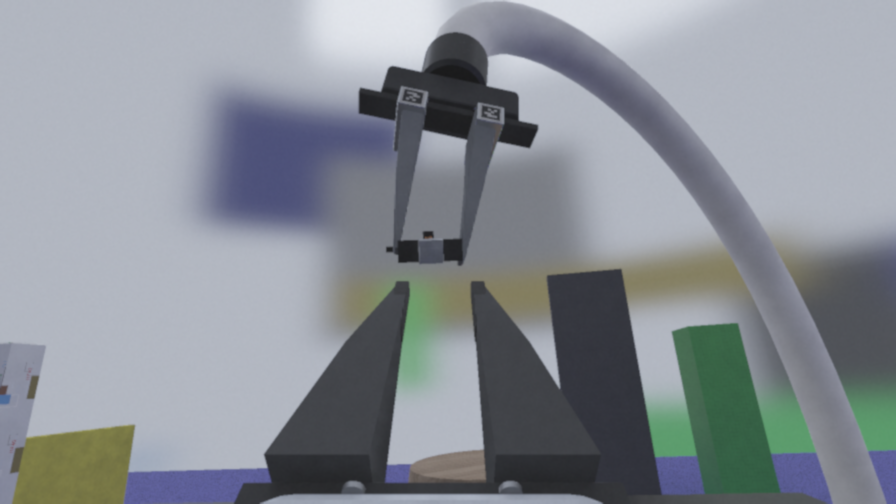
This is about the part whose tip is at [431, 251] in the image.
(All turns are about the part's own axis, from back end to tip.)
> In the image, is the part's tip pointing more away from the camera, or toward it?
Toward
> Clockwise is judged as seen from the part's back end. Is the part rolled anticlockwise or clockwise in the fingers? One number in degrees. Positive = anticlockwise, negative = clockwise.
-12
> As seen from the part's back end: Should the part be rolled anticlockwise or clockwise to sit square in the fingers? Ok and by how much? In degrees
Anticlockwise, 12°
